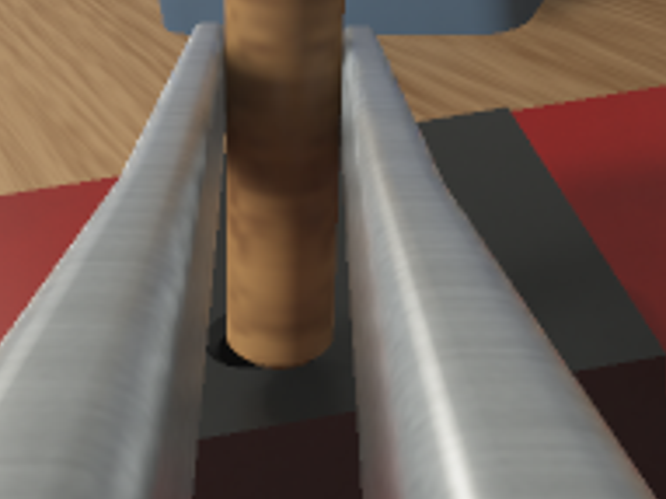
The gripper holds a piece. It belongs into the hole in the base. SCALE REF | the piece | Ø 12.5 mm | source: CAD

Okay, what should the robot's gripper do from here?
Swing the piece's rear end 9 deg left and 2 deg farther from the camera, pivoting on its bottom. Move the piece 0.0013 m left and 0.0085 m farther from the camera. Then slide it straight in.
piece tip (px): (279, 348)
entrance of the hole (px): (266, 332)
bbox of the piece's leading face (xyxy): [243, 328, 316, 369]
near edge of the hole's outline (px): (270, 359)
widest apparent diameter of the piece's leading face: 73 px
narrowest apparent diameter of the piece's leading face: 41 px
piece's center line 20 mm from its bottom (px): (282, 196)
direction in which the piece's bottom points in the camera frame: [-0.03, 0.92, 0.40]
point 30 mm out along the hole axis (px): (228, 109)
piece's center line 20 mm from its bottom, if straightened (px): (254, 196)
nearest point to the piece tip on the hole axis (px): (263, 314)
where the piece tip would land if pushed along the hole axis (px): (283, 367)
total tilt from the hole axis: 9 deg
